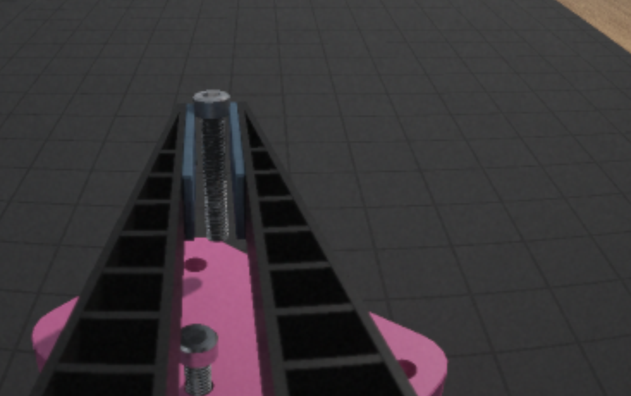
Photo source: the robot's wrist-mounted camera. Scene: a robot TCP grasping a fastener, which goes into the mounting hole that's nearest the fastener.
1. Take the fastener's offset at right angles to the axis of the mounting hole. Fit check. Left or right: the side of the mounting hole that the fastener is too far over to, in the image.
Right
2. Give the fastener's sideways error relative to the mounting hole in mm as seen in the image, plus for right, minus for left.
+6 mm
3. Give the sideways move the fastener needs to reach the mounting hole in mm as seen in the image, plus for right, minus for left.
-6 mm
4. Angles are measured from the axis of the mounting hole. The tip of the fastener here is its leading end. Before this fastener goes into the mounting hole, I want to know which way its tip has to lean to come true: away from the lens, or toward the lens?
Away from the lens
